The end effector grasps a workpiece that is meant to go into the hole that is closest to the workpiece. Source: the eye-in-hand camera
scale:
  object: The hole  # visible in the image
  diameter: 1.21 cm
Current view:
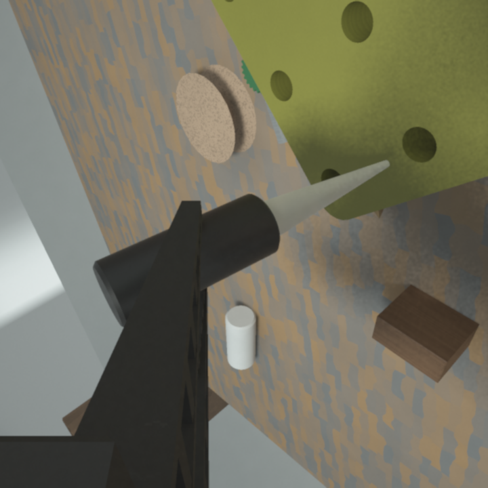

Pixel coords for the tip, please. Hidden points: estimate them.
(386, 163)

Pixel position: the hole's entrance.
(418, 145)

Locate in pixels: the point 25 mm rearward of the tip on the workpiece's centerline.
(326, 192)

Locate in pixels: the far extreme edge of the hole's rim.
(405, 153)

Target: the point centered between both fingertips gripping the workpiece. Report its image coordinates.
(195, 245)

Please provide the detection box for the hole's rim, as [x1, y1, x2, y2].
[402, 126, 436, 162]

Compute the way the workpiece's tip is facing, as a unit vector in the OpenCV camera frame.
[0.83, -0.41, 0.37]

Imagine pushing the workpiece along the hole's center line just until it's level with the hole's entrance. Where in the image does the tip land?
(406, 150)

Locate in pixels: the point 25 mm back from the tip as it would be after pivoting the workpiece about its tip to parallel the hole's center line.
(337, 196)

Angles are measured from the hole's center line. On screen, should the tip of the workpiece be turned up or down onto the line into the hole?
up

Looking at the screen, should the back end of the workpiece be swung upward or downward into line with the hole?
downward

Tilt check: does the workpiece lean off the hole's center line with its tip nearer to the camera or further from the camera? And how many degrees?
7° nearer

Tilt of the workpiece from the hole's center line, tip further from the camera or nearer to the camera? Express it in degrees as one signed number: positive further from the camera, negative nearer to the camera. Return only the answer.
-7

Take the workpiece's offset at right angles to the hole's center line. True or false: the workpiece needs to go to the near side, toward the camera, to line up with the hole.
True

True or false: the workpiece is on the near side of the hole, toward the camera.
False
